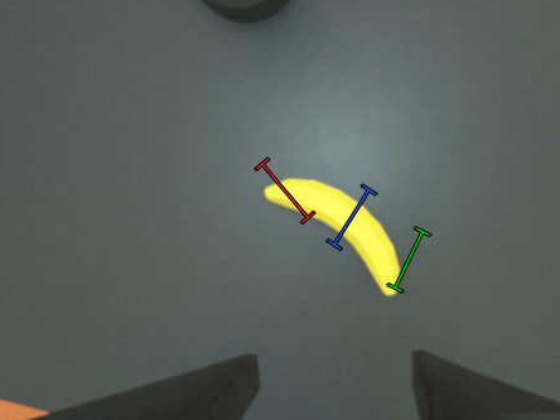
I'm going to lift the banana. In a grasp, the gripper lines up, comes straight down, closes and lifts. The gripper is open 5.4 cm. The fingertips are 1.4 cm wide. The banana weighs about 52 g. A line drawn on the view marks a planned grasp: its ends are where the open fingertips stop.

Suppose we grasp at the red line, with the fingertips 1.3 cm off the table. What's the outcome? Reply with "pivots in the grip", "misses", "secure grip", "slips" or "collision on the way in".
collision on the way in
